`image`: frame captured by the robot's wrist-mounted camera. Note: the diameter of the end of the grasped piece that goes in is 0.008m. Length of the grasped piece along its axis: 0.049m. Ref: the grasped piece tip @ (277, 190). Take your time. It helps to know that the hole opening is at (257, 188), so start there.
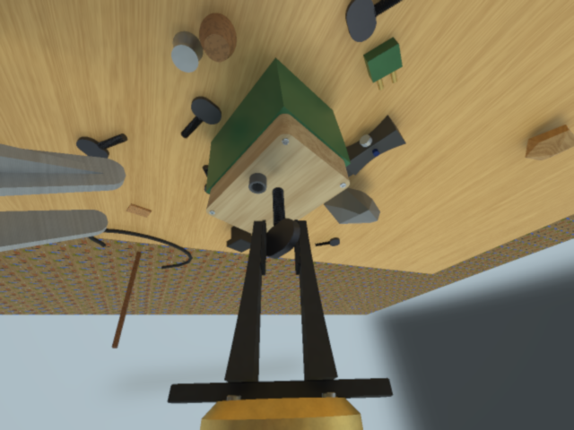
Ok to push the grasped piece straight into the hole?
Not yet. Shift the grasped piece 14.3 mm to the left and 4.5 mm away from the viewer. Then slide it straight in.
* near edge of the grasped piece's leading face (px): (278, 186)
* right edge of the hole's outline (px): (263, 188)
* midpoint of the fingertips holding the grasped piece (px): (280, 226)
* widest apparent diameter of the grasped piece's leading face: 11 px
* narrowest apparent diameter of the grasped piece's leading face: 8 px
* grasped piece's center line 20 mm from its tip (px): (279, 213)
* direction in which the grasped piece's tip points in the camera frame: [-0.06, -0.79, 0.61]
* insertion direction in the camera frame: [-0.02, -0.78, 0.62]
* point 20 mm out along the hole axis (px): (256, 209)
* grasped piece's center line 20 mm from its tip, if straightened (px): (277, 213)
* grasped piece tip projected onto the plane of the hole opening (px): (277, 184)
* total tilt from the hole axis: 2 degrees
